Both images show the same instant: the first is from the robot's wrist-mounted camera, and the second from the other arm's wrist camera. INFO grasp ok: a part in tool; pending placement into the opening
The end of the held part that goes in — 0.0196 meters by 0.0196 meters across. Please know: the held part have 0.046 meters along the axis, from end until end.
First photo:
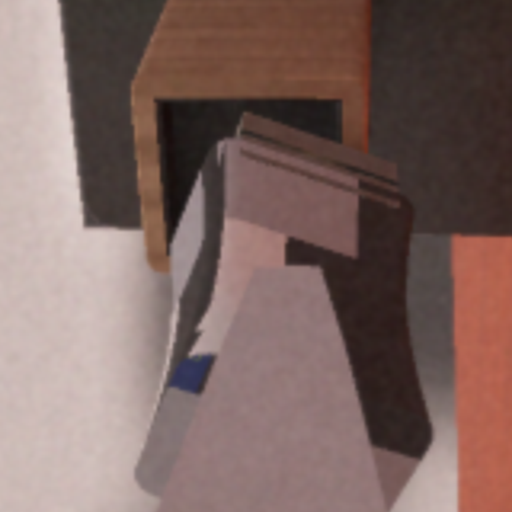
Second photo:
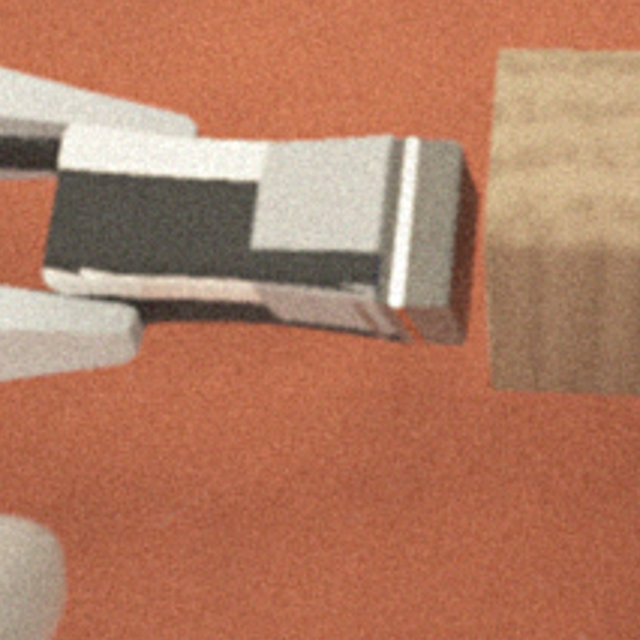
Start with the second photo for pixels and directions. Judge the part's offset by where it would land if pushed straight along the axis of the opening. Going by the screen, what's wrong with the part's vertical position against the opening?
It's low

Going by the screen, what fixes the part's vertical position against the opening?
Bring it higher

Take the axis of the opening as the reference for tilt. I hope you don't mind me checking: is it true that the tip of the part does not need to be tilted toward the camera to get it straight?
Yes

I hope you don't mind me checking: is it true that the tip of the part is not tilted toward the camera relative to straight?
No

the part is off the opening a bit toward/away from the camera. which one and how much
away, 4.5 mm

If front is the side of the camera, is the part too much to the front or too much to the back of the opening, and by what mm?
Too much to the back, 4.5 mm.
